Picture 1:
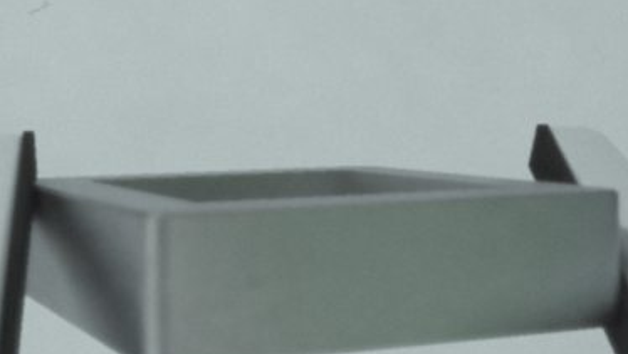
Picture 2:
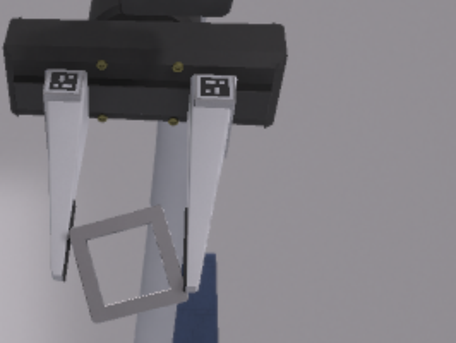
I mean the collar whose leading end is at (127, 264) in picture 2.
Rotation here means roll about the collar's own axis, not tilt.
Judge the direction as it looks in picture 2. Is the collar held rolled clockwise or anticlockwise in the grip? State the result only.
anticlockwise
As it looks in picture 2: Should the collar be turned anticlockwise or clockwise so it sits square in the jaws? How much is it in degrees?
clockwise, 19 degrees
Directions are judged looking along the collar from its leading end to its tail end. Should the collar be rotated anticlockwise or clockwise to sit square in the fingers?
clockwise
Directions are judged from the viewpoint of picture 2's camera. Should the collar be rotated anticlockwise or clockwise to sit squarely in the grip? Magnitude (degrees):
clockwise, 19 degrees
